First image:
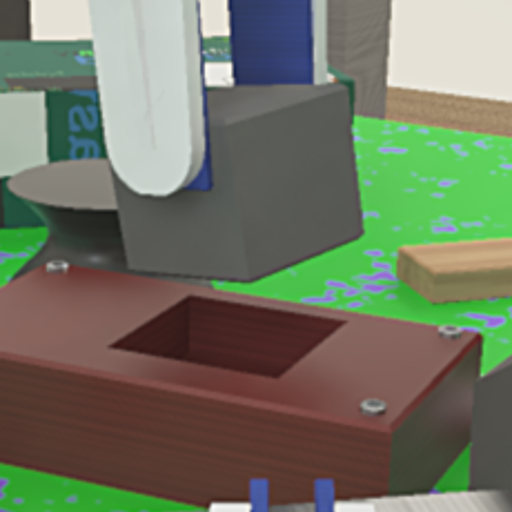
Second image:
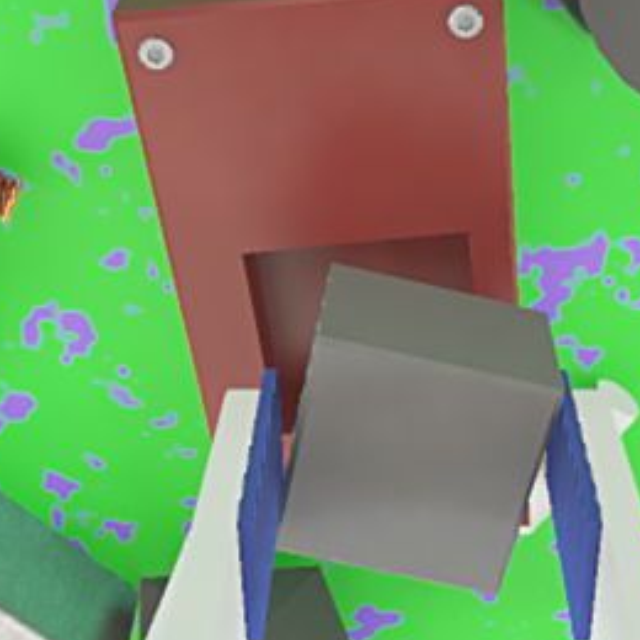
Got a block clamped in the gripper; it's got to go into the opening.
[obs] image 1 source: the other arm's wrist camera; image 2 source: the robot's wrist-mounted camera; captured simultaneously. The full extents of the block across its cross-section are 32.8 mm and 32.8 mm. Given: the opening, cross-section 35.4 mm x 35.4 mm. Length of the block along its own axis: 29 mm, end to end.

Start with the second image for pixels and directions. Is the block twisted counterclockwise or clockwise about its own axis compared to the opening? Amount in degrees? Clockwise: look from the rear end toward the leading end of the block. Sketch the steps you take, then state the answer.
Across its leading end, its midline runs from (315, 361) to (511, 405)
Matched to the opening, that would run from (314, 391) to (514, 374)
So it's rolled about 19° clockwise
So: 19° clockwise
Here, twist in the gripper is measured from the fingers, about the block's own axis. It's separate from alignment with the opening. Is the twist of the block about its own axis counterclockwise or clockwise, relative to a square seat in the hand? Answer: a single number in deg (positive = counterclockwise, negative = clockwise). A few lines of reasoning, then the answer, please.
Across its leading end, its midline runs from (315, 361) to (511, 405)
Square in the fingers, that would run from (313, 382) to (514, 384)
So it's rolled about 13° clockwise
So: -13
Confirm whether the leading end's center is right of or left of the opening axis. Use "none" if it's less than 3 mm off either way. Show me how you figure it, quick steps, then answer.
Leading end at (414, 383), opening at (368, 339)
Gap along the axis ≈ 13.6 mm
Pushed straight in, it lands at (412, 335)
Its miss has a component of 43.8 px right
Scale that way ≈ 6.17 px/mm
Offset = 43.8 / 6.17 = 7.1 mm
So: right
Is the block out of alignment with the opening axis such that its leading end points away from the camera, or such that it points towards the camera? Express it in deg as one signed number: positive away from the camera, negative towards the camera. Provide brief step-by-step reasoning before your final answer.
Leading end at (414, 383)
20 mm back along its center line: (412, 443)
If it were straight, that would be at (417, 463)
The difference has a component of 19.6 px towards the camera
At about 5.64 px/mm, that's 19.6 / 5.64 = 3.5 mm
Its rear end leans asin(3.5 / 20) = 10° that way, so its leading end points away from the camera
So: +10
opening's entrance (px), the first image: (230, 333)
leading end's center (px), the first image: (247, 256)
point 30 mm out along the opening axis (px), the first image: (232, 179)
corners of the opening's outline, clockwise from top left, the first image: (106, 347), (189, 294), (348, 321), (277, 379)
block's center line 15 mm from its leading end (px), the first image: (235, 178)
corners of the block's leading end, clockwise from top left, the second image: (336, 267), (539, 314), (485, 489), (295, 448)
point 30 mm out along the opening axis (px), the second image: (367, 452)
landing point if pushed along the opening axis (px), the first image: (246, 323)
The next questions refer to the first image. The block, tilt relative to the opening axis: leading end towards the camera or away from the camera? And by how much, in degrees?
4° towards
